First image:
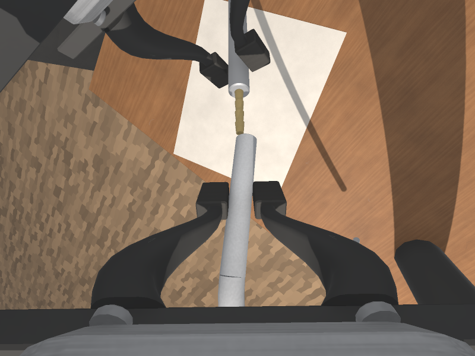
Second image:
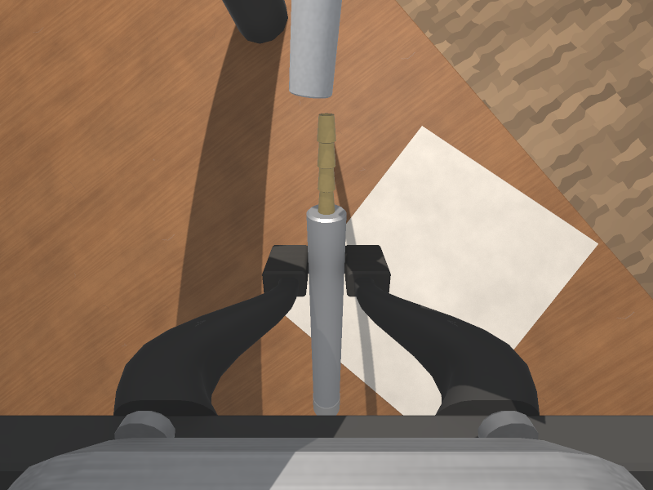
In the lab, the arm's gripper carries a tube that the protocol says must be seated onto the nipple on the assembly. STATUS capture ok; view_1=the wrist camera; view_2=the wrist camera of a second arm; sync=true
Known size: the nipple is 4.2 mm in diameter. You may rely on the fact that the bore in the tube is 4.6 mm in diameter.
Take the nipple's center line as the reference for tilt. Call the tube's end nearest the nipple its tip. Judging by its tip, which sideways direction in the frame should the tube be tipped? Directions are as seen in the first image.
Left
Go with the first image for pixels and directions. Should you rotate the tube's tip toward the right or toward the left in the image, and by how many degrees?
Toward the left, 7°
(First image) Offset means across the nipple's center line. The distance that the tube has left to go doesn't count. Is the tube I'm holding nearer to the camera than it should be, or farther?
It's nearer than it should be.
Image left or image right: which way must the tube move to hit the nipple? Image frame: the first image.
Image left
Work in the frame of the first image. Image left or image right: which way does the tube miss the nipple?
Image right
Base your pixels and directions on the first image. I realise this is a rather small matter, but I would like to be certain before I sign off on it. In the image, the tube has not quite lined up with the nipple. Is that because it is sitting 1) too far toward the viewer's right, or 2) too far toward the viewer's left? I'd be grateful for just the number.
1
